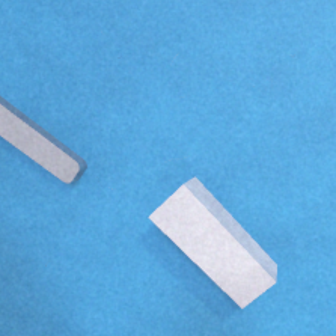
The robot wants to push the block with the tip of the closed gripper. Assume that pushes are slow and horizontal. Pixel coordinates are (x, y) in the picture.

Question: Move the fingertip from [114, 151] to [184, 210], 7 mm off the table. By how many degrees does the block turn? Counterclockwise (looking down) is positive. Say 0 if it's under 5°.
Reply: 0
